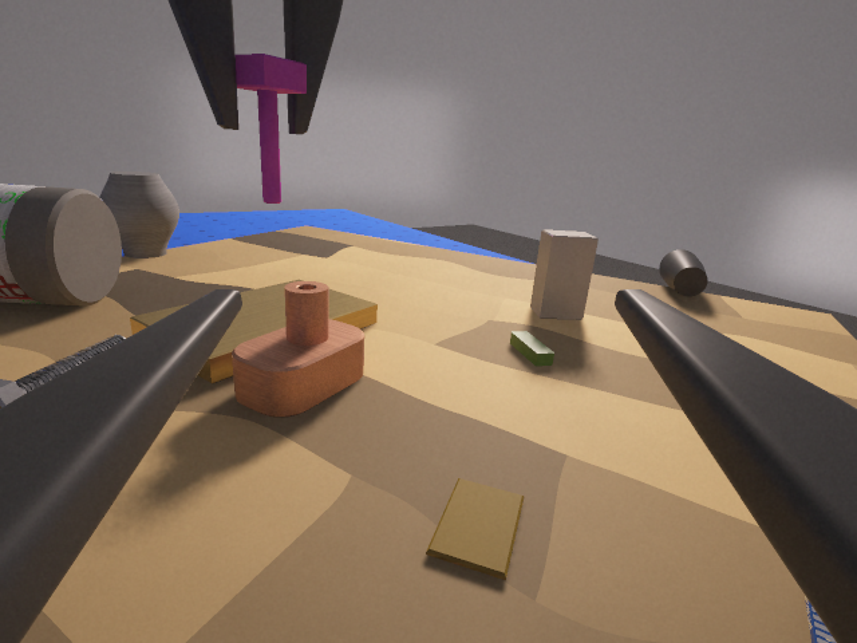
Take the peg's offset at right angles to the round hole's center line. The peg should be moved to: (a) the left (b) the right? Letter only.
b
